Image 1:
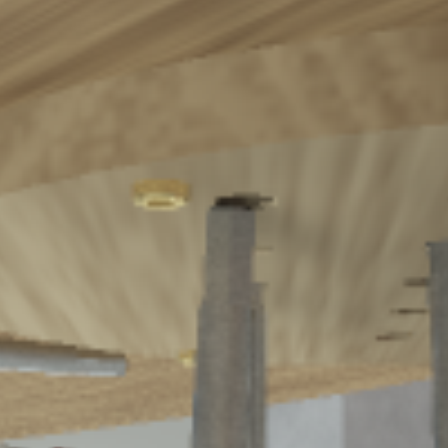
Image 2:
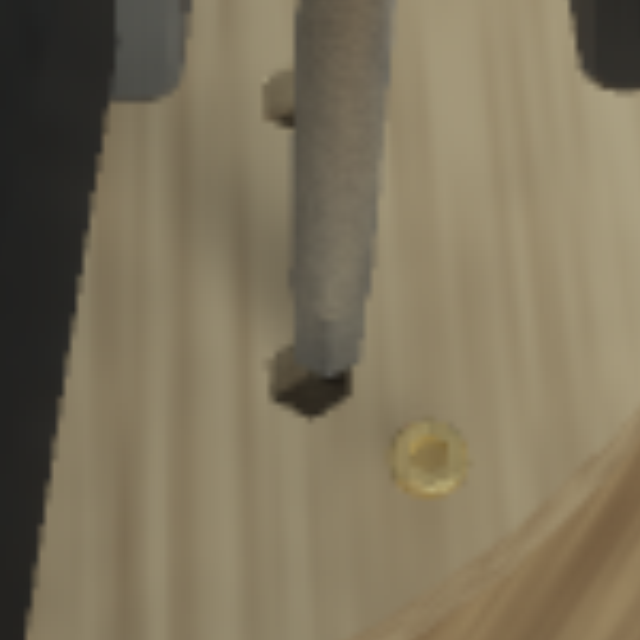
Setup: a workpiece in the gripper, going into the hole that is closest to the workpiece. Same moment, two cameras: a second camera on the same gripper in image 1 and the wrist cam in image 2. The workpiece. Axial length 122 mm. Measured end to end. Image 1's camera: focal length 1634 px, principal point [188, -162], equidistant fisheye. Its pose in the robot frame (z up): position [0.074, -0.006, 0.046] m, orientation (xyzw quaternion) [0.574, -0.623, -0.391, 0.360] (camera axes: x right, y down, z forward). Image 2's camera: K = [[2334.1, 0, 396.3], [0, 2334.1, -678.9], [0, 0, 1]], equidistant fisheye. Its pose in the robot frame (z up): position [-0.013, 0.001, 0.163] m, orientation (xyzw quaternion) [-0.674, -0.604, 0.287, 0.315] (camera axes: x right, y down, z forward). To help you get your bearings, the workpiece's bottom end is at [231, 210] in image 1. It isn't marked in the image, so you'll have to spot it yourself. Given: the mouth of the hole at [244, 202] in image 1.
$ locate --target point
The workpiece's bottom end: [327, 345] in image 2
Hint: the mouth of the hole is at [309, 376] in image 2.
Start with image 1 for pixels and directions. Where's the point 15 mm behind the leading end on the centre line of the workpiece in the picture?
[224, 358]
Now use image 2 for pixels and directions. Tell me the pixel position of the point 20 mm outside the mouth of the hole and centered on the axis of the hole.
[297, 248]
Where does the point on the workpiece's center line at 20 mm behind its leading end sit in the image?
[334, 214]
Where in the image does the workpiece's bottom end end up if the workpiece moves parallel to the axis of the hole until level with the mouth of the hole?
[327, 347]
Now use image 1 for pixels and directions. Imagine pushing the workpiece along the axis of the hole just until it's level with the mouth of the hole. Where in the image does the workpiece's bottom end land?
[231, 207]
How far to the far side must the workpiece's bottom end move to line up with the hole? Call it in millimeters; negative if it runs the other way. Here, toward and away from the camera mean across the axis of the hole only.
-2.3
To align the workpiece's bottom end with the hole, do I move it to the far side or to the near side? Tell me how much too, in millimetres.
2.3 mm to the near side
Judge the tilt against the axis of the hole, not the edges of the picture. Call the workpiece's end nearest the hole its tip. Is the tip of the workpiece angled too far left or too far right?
Too far right
